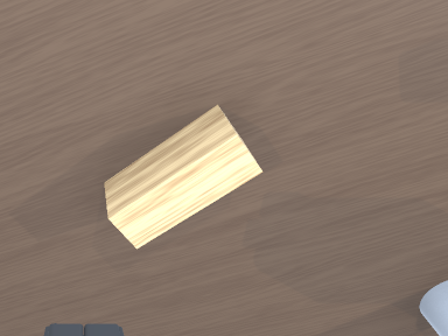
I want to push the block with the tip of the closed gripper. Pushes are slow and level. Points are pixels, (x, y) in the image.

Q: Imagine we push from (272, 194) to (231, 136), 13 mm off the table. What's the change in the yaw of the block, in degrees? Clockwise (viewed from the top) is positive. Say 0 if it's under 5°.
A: -31
